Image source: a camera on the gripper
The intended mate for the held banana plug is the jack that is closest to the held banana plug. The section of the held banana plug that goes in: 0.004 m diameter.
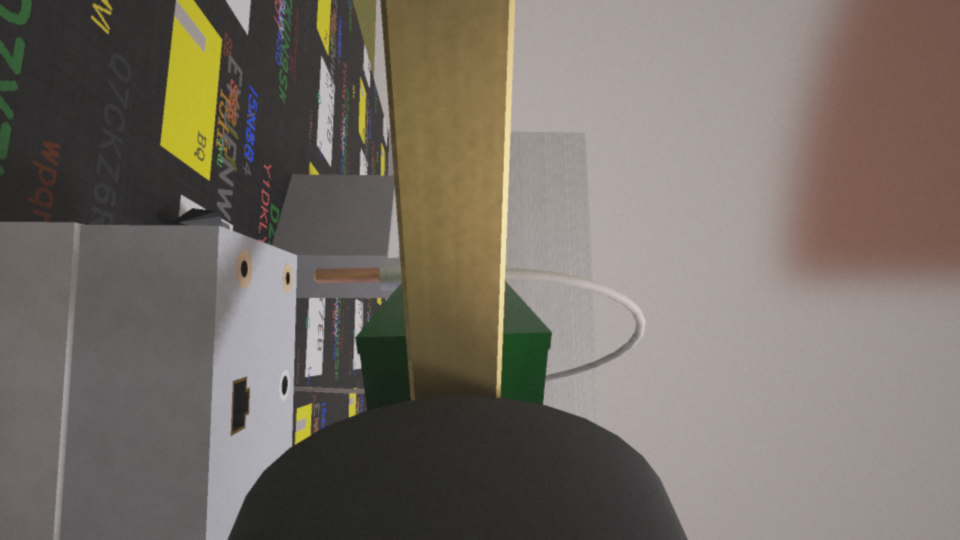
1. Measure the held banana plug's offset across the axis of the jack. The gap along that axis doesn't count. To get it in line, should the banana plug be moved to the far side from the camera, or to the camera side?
To the far side from the camera, 1.2 mm.
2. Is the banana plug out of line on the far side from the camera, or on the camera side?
On the camera side, 1.2 mm.
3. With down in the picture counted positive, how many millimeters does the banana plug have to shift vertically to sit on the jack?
-1.9 mm
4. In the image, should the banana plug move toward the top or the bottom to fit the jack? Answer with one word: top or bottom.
top
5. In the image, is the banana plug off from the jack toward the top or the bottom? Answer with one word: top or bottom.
bottom
